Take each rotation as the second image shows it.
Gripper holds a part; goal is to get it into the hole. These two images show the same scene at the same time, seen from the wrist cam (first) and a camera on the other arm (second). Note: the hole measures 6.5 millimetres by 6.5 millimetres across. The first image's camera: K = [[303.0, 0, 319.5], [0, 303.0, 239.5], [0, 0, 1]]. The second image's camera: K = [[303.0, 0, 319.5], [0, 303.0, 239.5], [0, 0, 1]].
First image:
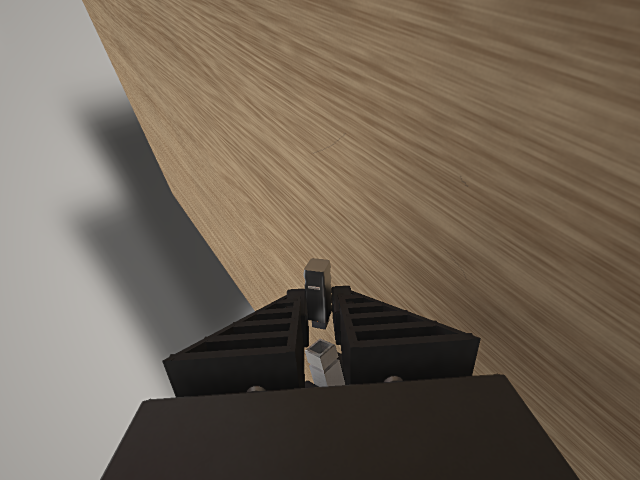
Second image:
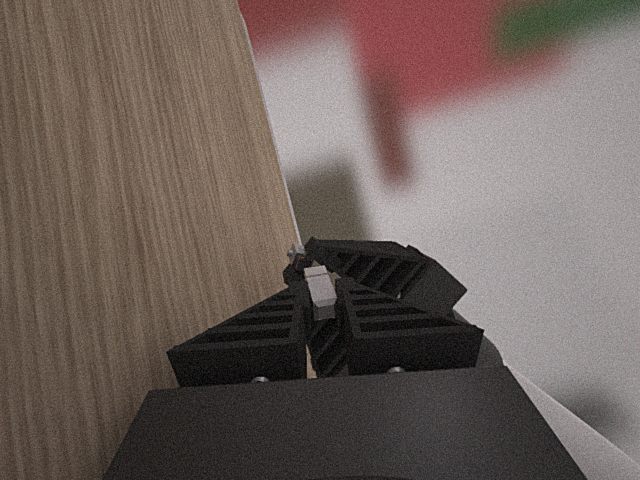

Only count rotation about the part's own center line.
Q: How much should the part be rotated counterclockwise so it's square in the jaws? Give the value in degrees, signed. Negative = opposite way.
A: -19
